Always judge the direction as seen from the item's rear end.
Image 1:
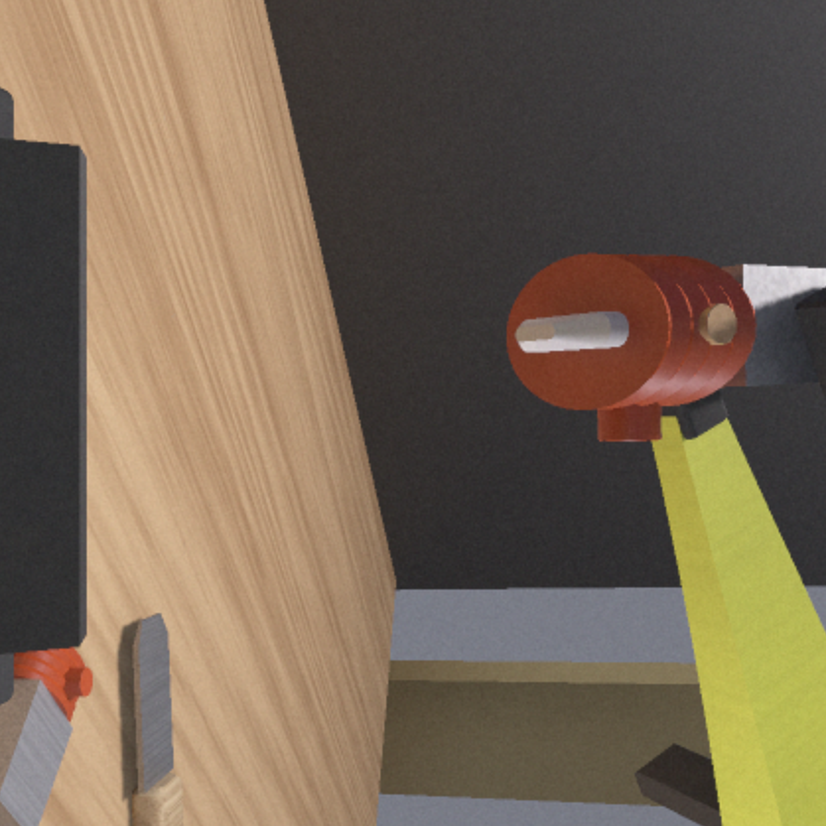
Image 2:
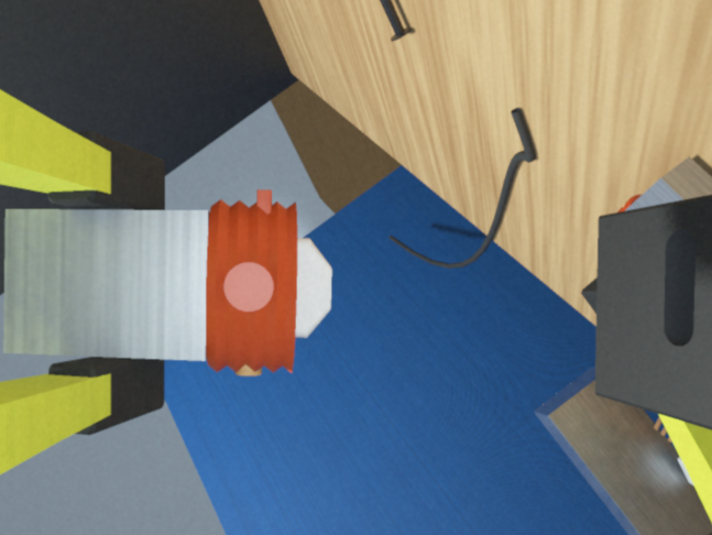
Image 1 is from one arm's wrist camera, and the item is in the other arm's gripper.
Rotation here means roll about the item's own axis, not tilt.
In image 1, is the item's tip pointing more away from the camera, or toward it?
toward
